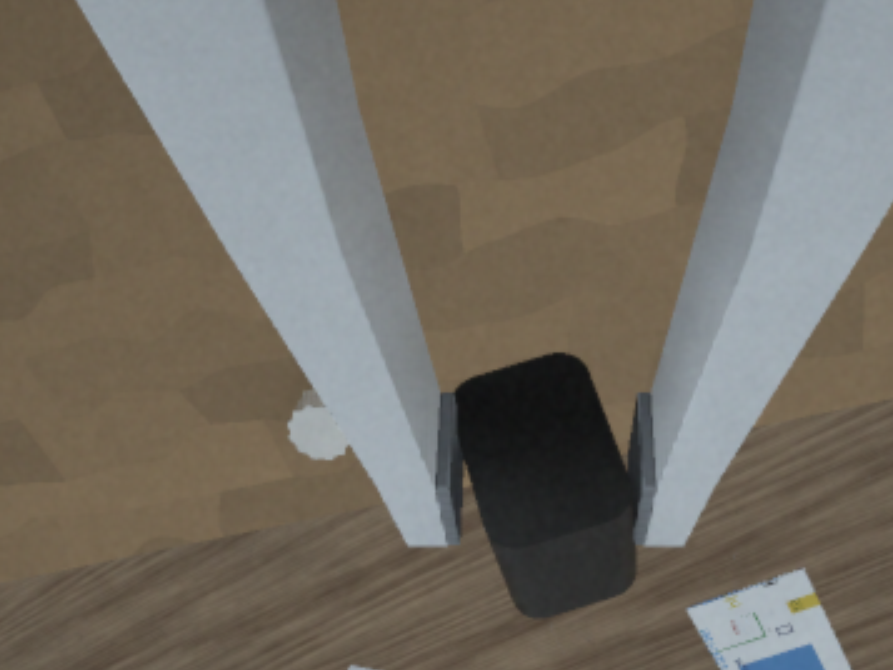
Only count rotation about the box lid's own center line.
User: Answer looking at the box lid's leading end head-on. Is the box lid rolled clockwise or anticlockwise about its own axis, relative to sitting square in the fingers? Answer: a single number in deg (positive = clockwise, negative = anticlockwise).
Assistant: 16.0
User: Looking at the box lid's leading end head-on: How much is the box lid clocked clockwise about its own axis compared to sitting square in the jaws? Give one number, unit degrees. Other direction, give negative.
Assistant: 16.0
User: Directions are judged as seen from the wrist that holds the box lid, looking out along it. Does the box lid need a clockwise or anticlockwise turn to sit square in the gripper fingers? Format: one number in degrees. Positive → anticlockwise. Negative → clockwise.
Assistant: -16.0
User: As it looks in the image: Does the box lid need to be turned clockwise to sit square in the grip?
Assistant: yes
